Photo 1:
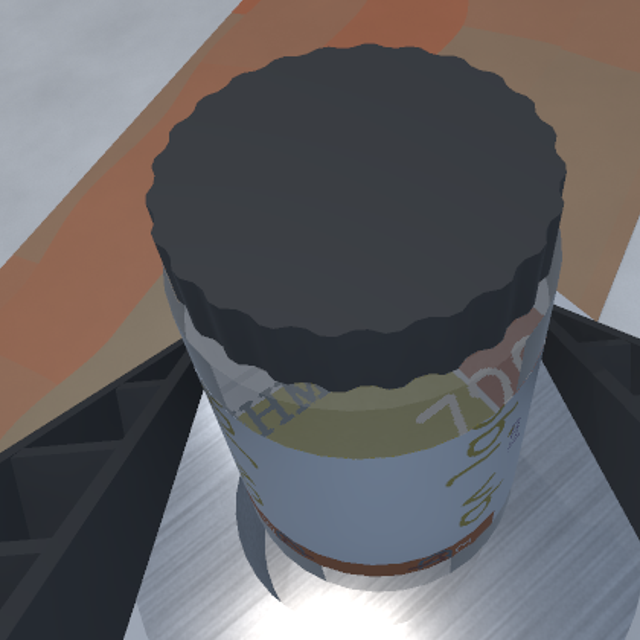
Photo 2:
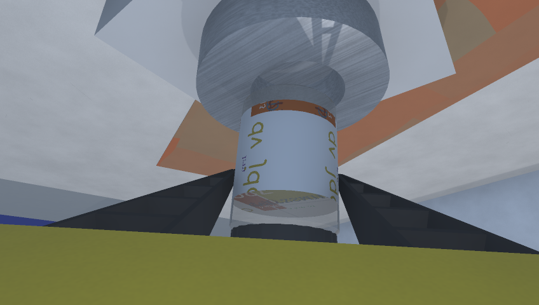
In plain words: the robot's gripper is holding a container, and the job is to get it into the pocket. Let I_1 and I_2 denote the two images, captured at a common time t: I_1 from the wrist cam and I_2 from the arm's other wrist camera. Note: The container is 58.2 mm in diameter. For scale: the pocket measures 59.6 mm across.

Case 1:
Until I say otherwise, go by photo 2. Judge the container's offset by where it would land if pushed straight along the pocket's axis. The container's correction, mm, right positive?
6 mm
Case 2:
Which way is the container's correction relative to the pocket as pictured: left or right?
Right
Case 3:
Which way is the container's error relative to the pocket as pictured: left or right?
Left
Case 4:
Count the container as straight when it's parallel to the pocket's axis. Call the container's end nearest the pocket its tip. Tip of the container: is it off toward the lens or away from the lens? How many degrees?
Toward the lens, 3°
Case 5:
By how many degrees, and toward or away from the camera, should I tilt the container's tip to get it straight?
3 degrees, away from the camera.
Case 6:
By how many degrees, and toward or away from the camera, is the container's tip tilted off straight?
3 degrees, toward the camera.
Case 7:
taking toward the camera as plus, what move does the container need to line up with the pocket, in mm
+3 mm
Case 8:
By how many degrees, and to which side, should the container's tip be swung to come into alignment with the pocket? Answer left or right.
4 degrees, left
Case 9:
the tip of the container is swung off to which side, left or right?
right
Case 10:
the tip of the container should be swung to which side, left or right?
left
